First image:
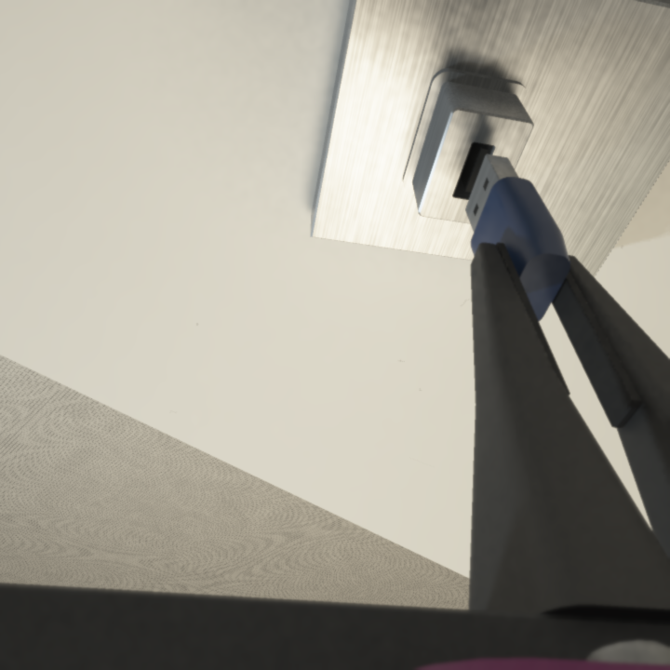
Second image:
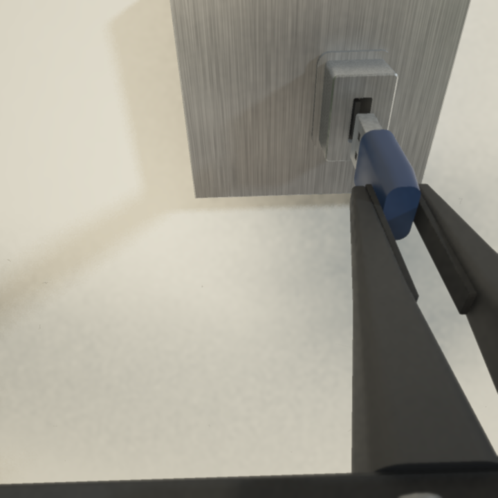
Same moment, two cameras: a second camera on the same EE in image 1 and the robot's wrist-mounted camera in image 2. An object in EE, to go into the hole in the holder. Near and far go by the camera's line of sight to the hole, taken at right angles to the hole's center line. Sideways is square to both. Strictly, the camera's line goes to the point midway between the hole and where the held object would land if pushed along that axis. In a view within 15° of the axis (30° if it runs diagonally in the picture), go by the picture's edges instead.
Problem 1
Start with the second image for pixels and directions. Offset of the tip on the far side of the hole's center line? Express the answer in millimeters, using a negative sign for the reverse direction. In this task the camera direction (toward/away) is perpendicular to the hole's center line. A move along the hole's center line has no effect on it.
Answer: 1

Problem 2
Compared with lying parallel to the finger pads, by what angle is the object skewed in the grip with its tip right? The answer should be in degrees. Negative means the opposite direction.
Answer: 0

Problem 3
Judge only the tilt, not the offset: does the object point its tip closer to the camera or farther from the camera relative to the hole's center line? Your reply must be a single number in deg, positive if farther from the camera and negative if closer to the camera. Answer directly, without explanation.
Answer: -2

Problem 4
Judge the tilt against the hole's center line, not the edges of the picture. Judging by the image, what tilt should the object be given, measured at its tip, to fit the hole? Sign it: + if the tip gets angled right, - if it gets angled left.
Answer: -2°
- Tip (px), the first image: x=485, y=184
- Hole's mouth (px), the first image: x=473, y=172
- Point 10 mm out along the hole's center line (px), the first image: x=482, y=198
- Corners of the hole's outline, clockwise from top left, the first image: x=472, y=141, x=496, y=145, x=474, y=201, x=451, y=197
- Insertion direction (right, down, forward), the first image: [-0.01, -0.70, 0.71]
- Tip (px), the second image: x=361, y=135
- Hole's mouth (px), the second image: x=359, y=120
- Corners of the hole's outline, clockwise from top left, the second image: x=353, y=98, x=372, y=97, x=365, y=142, x=347, y=142
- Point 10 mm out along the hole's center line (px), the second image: x=368, y=136
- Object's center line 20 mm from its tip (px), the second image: x=381, y=177
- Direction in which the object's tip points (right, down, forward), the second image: [-0.02, -0.67, 0.74]
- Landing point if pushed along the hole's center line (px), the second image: x=356, y=125
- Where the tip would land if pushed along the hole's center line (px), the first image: x=479, y=167

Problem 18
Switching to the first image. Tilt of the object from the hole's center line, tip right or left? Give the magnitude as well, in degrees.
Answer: 2° left

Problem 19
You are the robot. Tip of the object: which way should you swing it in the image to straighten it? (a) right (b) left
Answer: a

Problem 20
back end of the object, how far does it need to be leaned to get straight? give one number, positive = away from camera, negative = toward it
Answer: +2°
